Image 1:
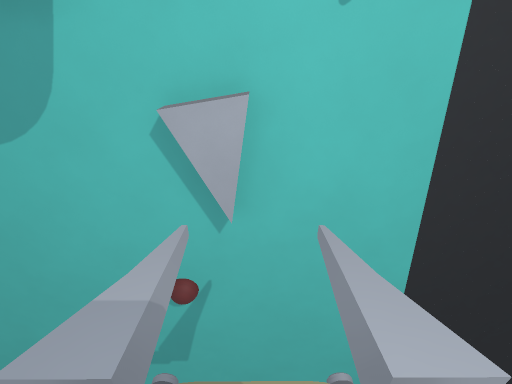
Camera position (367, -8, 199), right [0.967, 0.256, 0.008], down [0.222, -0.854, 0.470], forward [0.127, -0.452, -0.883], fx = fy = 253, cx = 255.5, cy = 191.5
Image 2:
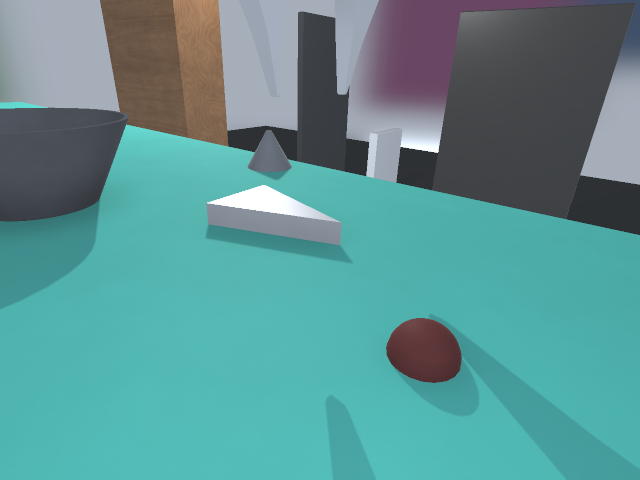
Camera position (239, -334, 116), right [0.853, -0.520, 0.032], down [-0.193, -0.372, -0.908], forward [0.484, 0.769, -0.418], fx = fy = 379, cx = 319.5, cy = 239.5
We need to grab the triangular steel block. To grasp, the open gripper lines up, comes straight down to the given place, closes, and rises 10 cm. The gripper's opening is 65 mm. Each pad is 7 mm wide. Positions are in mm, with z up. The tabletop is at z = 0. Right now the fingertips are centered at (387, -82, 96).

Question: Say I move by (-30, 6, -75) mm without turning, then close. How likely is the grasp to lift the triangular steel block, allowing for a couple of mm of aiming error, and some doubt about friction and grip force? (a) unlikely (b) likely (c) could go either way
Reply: a
